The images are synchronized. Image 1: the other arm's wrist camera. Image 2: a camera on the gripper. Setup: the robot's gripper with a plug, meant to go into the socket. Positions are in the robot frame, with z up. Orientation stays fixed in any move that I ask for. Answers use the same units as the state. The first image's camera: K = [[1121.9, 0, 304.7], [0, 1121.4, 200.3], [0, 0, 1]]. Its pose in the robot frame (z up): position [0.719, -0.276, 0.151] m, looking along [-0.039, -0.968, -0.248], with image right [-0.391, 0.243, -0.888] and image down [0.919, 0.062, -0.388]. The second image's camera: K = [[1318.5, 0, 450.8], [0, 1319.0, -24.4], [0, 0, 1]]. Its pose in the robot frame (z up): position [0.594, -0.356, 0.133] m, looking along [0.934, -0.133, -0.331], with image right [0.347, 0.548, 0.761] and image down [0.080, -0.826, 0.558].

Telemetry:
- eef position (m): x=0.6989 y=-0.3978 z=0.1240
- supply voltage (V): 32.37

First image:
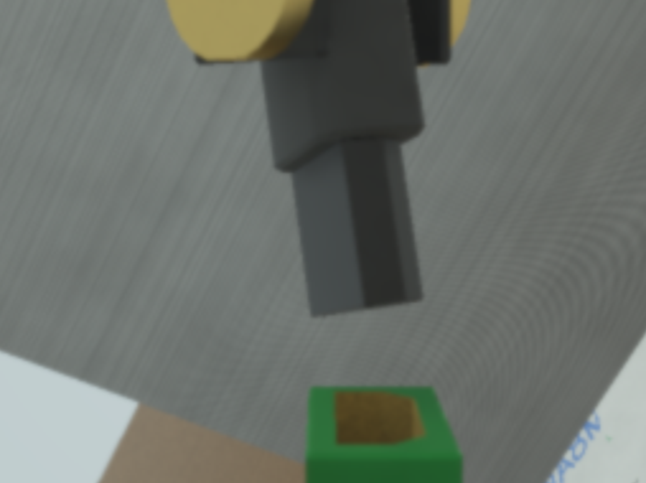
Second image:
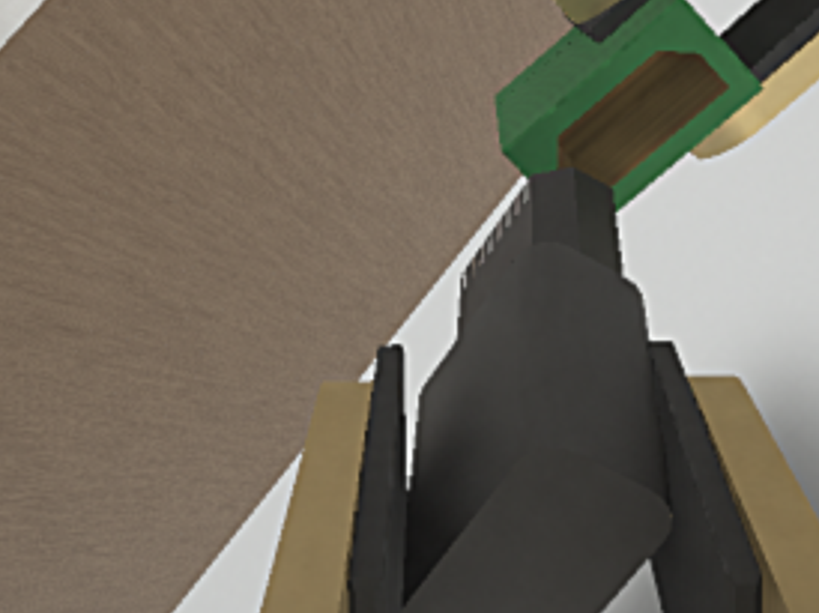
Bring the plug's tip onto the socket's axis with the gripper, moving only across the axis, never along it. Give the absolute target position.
x=0.7005 y=-0.3831 z=0.1275
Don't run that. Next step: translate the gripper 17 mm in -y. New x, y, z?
x=0.6989 y=-0.4148 z=0.1240
